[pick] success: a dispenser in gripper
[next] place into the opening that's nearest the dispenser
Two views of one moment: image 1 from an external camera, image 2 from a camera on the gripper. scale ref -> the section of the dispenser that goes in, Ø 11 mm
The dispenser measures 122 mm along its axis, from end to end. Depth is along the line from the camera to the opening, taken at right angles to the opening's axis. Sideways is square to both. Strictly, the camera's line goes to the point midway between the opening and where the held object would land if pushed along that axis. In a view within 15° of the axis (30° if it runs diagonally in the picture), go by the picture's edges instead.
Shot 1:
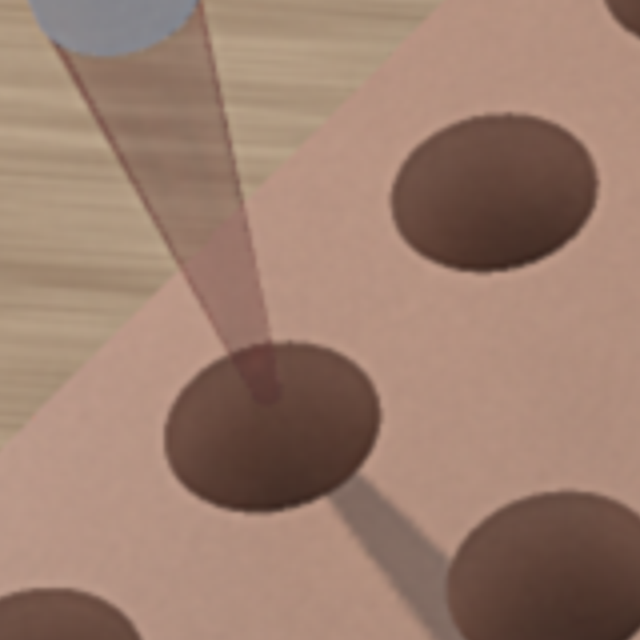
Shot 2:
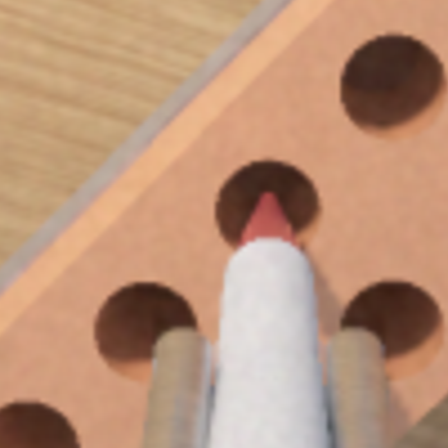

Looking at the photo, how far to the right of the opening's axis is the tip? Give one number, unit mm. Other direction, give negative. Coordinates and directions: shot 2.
0.1

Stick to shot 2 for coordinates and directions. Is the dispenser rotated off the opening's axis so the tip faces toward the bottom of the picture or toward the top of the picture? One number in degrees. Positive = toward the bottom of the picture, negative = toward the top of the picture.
0

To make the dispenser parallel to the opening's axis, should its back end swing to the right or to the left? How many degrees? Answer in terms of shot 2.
0 degrees

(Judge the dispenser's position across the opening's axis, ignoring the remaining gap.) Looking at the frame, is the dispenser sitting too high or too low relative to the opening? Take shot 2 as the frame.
Too high

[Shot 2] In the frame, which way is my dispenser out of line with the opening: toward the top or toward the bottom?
top
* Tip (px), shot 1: (268, 394)
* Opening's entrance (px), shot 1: (272, 426)
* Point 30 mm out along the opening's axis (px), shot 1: (181, 185)
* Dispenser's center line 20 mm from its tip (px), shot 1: (208, 237)
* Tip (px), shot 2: (268, 198)
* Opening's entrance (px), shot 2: (268, 211)
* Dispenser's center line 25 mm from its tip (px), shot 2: (268, 238)
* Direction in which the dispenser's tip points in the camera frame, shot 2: [0.00, -0.19, 0.98]
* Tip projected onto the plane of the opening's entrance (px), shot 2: (268, 197)
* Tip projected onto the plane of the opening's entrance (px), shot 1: (271, 402)
